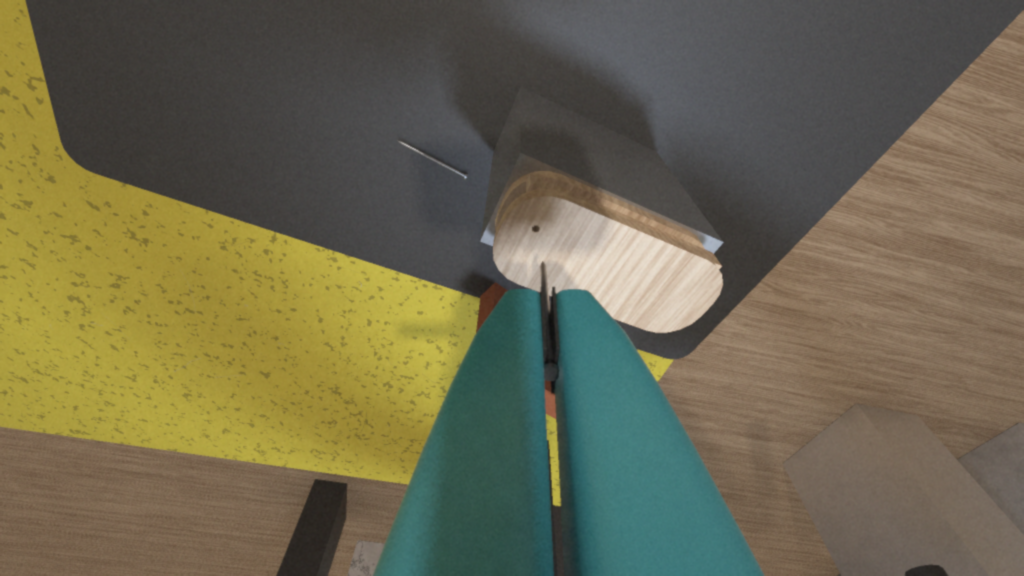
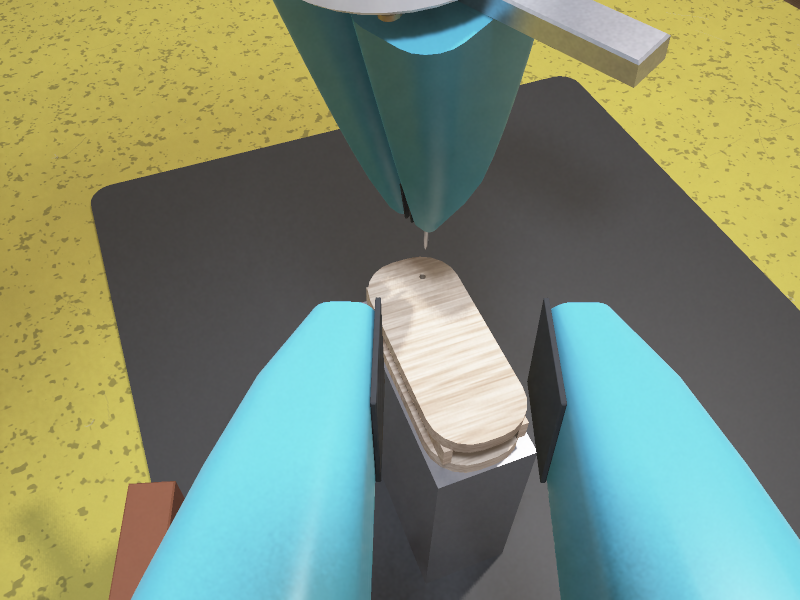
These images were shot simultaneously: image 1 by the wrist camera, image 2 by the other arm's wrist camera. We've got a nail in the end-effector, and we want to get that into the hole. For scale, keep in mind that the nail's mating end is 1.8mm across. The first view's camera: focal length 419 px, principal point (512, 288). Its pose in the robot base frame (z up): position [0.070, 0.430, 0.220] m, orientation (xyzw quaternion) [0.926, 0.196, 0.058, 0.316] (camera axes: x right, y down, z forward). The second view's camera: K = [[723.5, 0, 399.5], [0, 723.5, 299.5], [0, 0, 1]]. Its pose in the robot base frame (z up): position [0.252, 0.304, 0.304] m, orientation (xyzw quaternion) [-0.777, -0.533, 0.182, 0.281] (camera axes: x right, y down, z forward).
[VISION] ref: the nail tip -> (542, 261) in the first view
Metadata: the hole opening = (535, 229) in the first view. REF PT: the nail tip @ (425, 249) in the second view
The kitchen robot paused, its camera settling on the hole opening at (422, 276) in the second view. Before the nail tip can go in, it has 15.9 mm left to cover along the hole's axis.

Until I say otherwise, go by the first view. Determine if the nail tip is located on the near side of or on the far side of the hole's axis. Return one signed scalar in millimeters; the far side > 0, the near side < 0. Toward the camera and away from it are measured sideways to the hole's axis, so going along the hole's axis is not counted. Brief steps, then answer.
The first view: tip at (542, 261), hole at (535, 229)
The second view: tip at (425, 249), hole at (422, 276)
Let g be the gap along the axis, d the offset away from the first view's camera, and s the offset to the right in the first view
s ≈ 1.3 mm
In the first view it looks 8.7 mm out along the axis: 0.49 g + 0.87 d - 0.01 s = 8.7
In the second view it looks 9.2 mm out along the axis: 0.66 g - 0.61 d - 0.44 s = 9.2
Solving: g = 15.8 mm, d = 1.1 mm
Answer: 1.1
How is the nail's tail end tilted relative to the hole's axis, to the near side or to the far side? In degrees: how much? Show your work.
Tip at (542, 261)
30 mm back along its center line: (548, 339)
If it were straight, that would be at (548, 339)
The difference has a component of 0.7 px to the near side
At about 3.37 px/mm, that's 0.7 / 3.37 = 0.2 mm
Its tail end leans asin(0.2 / 30) = 0° that way
Answer: 0°
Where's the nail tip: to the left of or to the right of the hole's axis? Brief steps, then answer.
Tip at (542, 261), hole at (535, 229)
Gap along the axis ≈ 15.9 mm
Pushed straight in, it lands at (540, 231)
Its miss has a component of 4.5 px right
Scale that way ≈ 3.34 px/mm
Offset = 4.5 / 3.34 = 1.3 mm
Answer: right
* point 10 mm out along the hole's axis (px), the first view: (536, 246)
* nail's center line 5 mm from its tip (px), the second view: (426, 238)
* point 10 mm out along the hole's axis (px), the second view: (423, 257)
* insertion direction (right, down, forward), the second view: [-0.02, 0.63, 0.78]
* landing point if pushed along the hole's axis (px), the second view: (423, 280)
